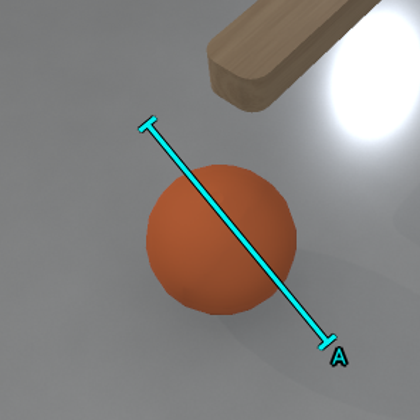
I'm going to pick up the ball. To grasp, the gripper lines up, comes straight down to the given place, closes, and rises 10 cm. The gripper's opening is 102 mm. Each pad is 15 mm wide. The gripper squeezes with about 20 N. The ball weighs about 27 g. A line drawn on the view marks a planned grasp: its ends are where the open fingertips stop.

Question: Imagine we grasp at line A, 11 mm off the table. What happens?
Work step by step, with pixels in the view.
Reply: Open fingertips: [147, 124] and [327, 342]
Way in: clear.
The fingers overlap it by 34 mm from their tips.
Width at the pads: 43 mm
Once gripped, the pads press on it head-on.
Weight: about 27 g
Center of mass: [221, 240], 9 mm horizontally from the middle of where it's gripped
The pads can hold that.
Answer: It's held firmly, and lifts cleanly.
